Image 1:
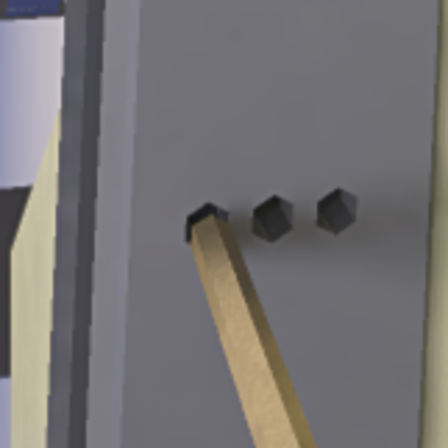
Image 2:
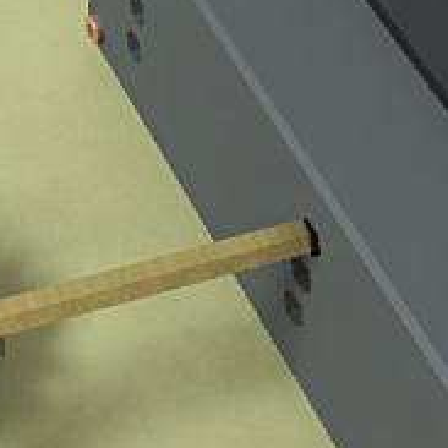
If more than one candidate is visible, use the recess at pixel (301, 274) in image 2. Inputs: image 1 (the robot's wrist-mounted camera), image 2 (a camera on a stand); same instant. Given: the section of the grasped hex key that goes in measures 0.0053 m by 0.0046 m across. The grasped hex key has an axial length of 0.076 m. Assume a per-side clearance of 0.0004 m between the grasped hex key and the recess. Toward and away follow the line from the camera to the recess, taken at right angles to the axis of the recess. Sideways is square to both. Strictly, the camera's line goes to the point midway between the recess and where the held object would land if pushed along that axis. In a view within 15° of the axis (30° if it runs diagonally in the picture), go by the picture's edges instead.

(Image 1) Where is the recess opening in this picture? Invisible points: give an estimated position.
[273, 218]
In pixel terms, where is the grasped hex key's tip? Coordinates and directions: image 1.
[209, 233]
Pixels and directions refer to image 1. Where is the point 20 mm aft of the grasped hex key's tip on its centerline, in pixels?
[247, 339]
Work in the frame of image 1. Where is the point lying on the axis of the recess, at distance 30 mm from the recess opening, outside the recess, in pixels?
[349, 360]
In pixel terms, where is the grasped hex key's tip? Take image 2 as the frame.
[304, 236]
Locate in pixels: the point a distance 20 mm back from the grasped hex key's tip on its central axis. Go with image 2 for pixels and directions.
[165, 273]
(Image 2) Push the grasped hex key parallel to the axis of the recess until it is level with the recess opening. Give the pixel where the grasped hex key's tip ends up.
[307, 235]
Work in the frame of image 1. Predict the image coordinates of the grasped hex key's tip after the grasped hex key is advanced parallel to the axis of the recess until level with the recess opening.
[209, 232]
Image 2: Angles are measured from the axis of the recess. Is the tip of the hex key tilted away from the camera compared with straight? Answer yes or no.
no
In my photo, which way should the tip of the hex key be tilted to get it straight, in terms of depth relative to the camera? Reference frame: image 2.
Away from the camera
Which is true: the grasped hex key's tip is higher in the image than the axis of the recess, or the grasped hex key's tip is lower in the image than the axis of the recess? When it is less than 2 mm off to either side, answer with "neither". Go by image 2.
Higher
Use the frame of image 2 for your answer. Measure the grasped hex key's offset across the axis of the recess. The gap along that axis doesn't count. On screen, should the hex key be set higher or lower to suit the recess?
lower
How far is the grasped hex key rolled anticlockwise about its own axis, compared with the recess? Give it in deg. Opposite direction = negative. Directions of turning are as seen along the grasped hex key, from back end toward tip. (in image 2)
-2.6
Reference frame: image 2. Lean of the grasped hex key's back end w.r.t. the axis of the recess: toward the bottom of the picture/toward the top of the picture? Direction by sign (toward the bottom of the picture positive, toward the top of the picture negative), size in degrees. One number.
-3.9
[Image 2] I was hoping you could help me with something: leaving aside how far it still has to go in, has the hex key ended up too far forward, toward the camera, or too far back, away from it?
forward
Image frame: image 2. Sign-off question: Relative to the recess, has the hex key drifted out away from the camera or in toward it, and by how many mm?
In toward the camera, 6.6 mm
